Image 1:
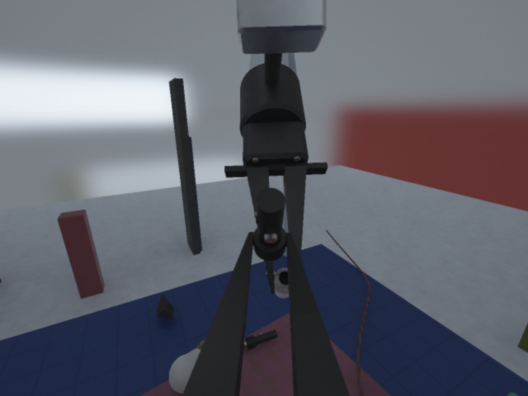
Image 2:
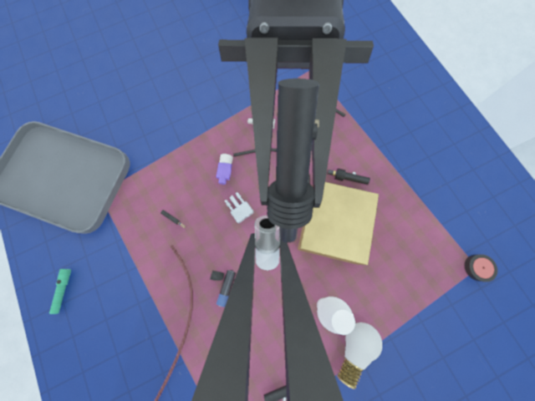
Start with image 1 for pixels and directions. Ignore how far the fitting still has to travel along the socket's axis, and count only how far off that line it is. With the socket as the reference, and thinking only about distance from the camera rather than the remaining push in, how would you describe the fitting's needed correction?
Closer to the camera
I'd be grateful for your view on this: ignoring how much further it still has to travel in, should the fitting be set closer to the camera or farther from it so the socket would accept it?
closer
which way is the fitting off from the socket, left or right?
left
